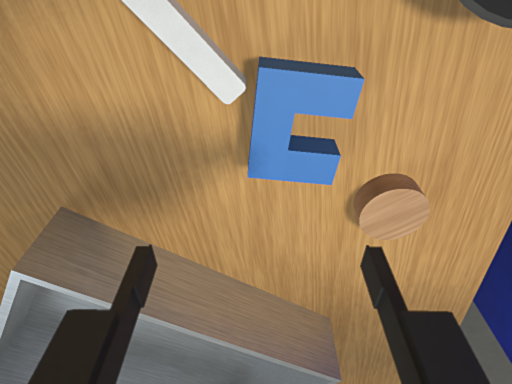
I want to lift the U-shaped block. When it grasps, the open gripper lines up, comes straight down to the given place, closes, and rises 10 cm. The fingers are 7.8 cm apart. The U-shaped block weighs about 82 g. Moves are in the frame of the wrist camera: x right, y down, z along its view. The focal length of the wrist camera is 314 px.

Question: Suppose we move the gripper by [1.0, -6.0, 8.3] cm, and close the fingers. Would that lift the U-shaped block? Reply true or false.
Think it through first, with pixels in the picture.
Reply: Open fingertips: [212, 135] and [334, 135]
Their height above the table: 2.9 cm
Way in: clear.
Between the pads: nothing. They close 0.5 cm short of it.
Answer: false

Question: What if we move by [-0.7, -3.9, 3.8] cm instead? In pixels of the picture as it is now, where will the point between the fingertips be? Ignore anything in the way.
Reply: [243, 160]

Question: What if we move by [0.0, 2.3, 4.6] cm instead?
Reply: [257, 282]

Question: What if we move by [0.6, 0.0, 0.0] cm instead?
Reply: [273, 255]

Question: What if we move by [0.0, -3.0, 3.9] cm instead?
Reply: [257, 179]

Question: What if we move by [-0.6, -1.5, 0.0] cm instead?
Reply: [242, 214]

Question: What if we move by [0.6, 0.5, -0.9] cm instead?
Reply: [275, 273]

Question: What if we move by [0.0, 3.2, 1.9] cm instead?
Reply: [258, 320]

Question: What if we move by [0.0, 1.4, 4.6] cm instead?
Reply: [257, 263]
